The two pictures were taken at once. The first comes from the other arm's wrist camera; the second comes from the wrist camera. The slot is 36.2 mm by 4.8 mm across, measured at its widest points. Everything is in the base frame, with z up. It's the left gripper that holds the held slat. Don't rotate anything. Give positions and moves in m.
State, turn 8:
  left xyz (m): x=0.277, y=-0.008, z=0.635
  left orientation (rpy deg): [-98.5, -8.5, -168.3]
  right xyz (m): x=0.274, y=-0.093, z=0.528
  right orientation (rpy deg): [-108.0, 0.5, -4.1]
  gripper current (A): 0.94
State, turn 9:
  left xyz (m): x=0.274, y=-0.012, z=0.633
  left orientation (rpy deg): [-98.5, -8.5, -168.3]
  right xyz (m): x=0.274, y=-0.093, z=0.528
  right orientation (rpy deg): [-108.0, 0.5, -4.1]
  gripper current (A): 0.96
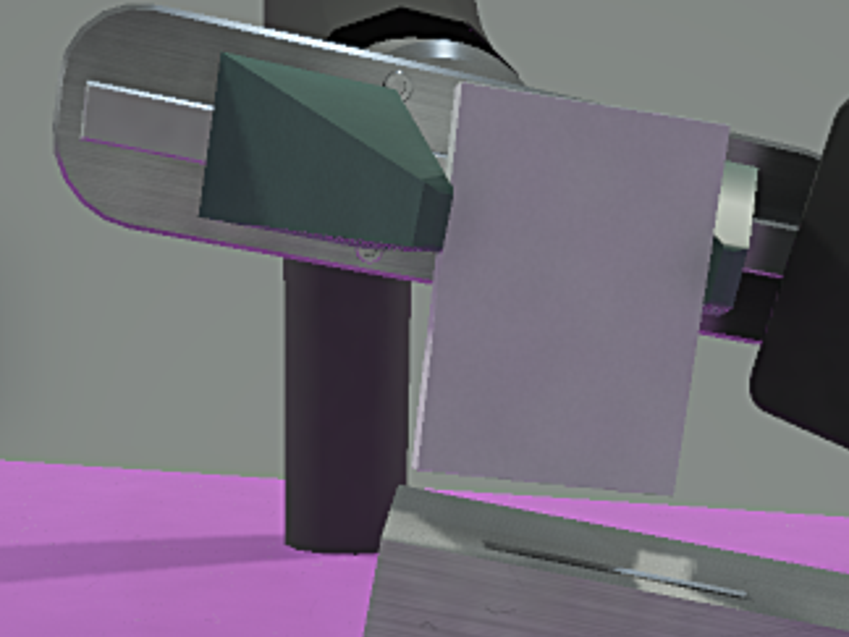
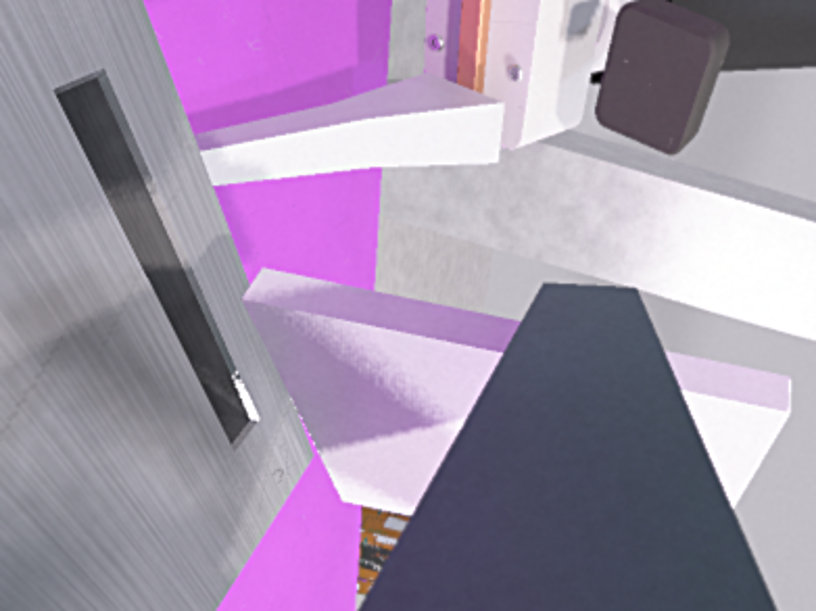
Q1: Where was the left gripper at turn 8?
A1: x=0.277, y=-0.008, z=0.635
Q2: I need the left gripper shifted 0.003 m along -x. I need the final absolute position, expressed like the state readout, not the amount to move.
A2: x=0.271, y=-0.012, z=0.633
